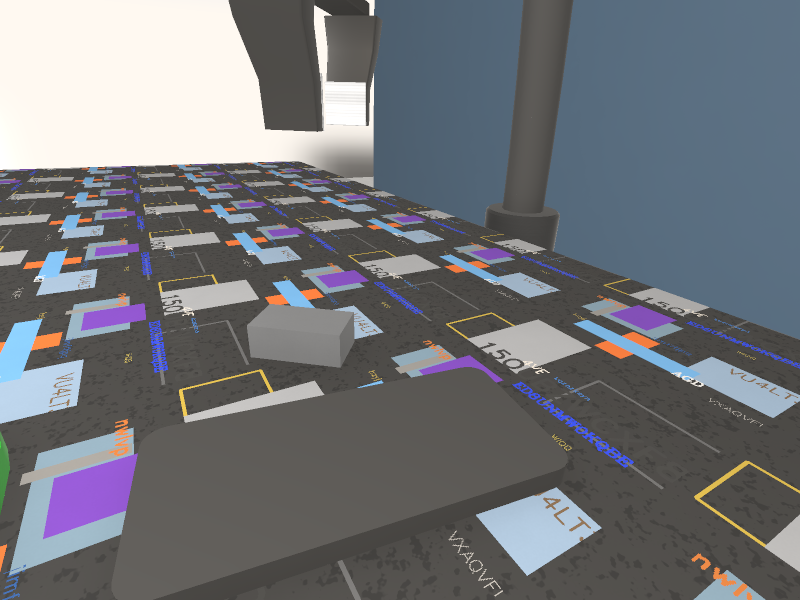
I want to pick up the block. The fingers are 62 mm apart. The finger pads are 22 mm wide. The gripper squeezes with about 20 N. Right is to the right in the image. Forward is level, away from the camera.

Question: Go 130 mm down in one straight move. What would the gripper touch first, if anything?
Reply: The table
